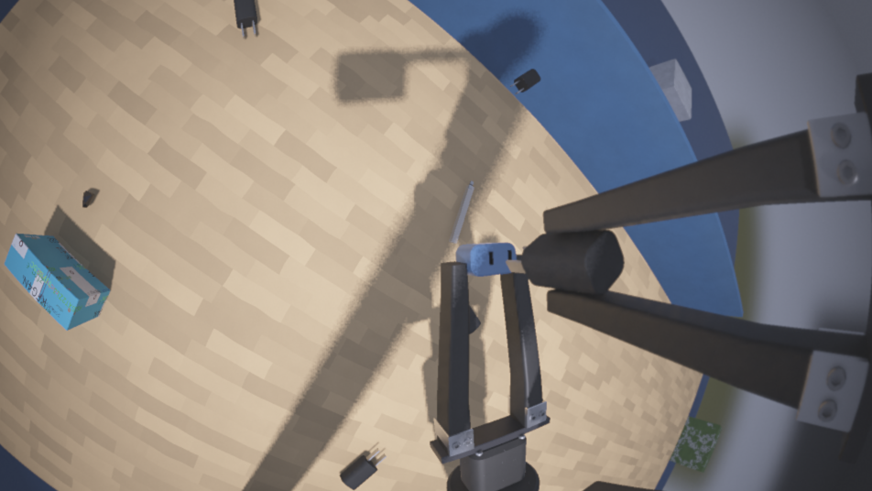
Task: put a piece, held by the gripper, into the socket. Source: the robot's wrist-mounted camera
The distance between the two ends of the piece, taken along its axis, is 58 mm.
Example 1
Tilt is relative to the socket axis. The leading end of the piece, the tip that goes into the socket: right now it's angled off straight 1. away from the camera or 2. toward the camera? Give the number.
2

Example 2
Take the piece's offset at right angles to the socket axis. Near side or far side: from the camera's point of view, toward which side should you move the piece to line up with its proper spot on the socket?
Far side

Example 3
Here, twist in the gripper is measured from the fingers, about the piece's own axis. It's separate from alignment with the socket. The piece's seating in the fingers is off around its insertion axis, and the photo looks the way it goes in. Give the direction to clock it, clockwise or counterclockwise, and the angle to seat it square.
clockwise, 30°

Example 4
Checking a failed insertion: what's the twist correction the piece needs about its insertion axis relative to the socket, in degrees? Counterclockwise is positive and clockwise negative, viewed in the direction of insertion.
-30°

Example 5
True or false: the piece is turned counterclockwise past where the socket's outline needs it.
True
